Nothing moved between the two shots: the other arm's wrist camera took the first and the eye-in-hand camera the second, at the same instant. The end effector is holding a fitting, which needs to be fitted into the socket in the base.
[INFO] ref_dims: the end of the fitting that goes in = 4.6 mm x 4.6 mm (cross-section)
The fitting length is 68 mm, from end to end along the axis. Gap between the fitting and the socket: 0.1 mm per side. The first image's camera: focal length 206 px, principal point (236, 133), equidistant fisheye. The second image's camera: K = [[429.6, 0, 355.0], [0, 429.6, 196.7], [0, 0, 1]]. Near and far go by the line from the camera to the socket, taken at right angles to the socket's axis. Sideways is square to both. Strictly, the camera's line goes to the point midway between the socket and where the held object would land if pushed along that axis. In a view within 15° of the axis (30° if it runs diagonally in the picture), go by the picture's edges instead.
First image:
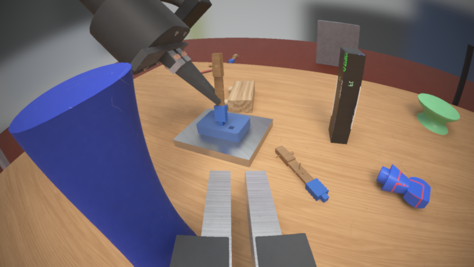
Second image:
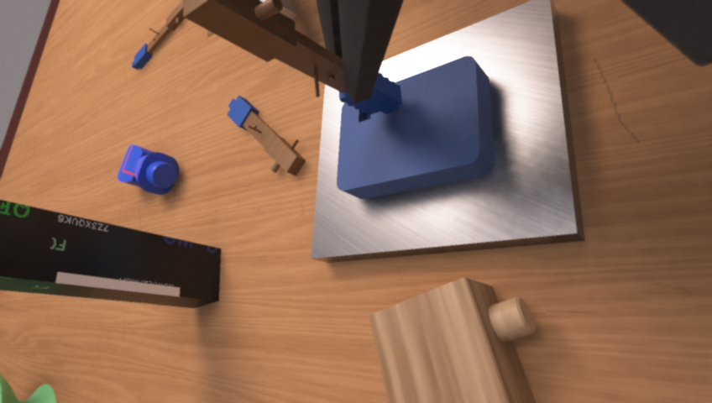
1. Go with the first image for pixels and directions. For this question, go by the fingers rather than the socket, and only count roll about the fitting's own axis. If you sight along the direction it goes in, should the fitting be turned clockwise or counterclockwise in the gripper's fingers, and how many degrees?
Counterclockwise, 26 degrees
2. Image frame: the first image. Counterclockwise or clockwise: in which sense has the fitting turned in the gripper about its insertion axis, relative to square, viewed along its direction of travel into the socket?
Clockwise
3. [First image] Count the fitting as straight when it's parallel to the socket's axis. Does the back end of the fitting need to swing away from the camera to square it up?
No
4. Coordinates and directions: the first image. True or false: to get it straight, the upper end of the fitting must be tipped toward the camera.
True
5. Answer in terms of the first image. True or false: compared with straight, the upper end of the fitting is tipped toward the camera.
False
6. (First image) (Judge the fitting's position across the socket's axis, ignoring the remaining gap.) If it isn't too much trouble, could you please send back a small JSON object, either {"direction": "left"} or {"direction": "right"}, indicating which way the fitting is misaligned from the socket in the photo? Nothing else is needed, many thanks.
{"direction": "left"}
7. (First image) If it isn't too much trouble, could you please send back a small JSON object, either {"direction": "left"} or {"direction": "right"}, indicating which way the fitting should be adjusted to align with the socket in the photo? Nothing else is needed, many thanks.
{"direction": "right"}
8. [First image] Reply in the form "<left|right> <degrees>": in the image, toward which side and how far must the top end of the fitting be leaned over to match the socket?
left 3
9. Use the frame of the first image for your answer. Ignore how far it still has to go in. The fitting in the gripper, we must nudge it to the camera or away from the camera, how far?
To the camera, 6.1 mm.
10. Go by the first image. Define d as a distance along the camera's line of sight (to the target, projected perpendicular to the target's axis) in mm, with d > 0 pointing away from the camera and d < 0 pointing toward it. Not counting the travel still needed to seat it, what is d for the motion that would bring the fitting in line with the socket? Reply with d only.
-6.1
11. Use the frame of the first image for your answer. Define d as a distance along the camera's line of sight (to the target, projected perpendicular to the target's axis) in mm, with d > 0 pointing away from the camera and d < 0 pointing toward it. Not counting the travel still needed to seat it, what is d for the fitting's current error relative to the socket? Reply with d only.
6.1
